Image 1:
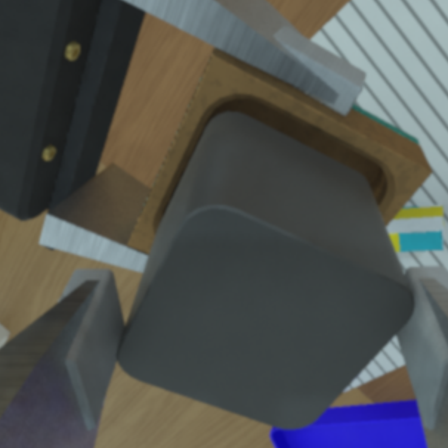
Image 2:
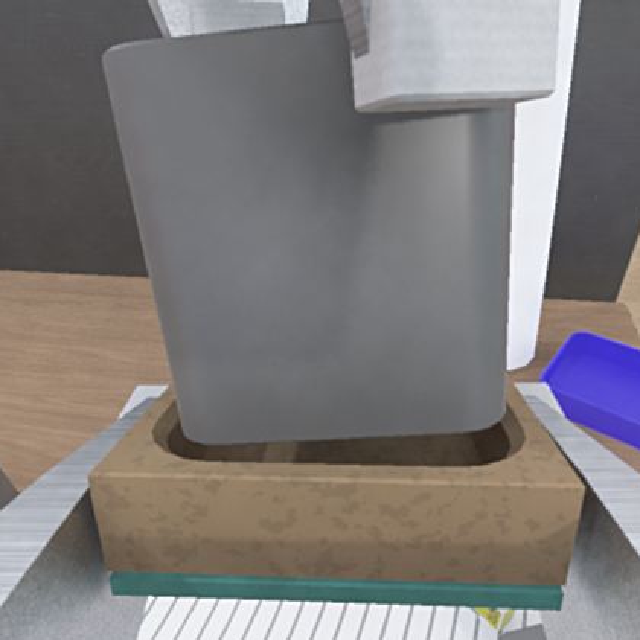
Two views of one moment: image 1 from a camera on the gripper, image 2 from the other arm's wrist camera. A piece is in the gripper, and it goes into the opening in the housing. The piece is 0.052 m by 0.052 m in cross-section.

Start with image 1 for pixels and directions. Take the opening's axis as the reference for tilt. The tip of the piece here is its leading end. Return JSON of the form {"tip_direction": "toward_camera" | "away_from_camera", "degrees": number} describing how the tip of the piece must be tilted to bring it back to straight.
{"tip_direction": "toward_camera", "degrees": 4}

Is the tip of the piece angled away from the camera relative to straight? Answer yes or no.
yes

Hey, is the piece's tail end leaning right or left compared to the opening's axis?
right

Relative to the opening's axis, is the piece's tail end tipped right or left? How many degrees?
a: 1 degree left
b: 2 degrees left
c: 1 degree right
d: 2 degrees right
d

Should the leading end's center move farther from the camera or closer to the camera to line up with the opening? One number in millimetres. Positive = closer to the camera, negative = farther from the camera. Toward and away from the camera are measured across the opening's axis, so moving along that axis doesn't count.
0

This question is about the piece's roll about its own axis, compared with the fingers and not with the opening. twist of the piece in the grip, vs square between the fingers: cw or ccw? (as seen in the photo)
cw

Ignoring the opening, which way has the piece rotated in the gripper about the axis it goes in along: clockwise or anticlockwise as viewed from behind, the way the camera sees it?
clockwise

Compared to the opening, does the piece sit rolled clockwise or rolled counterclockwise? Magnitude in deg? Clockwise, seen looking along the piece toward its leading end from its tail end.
0 degrees

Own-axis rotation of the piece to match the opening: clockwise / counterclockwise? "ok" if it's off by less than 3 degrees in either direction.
ok
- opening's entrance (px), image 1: (269, 212)
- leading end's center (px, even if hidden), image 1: (260, 215)
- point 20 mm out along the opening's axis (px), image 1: (267, 251)
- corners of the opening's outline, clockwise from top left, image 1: (223, 86), (404, 179), (302, 304), (149, 240)
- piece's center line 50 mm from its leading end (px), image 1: (259, 326)
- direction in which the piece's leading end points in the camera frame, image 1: [0.01, -0.56, 0.83]
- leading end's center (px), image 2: (345, 375)
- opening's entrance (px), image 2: (341, 382)
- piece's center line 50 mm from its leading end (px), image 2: (320, 88)
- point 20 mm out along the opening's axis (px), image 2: (341, 284)
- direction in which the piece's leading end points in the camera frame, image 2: [0.08, 0.93, 0.36]
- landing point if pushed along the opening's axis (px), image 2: (345, 387)
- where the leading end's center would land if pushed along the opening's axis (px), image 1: (260, 210)

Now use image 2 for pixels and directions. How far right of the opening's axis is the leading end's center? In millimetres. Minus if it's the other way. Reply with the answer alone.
1

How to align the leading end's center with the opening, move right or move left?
left
